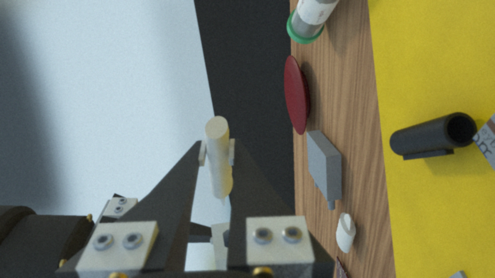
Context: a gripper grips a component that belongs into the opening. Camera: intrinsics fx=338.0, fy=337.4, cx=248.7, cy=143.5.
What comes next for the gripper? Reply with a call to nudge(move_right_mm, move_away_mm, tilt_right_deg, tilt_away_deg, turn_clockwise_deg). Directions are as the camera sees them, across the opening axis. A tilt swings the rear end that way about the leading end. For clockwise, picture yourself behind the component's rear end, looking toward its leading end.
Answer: nudge(0.1, -3.5, 0, 0, -9)
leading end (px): [223, 202]
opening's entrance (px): [227, 239]
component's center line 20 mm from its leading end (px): [220, 171]
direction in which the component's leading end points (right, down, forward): [0.03, 0.86, 0.51]
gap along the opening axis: 23.5 mm
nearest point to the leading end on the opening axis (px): [224, 207]
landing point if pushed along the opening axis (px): [226, 234]
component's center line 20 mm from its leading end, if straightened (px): [220, 171]
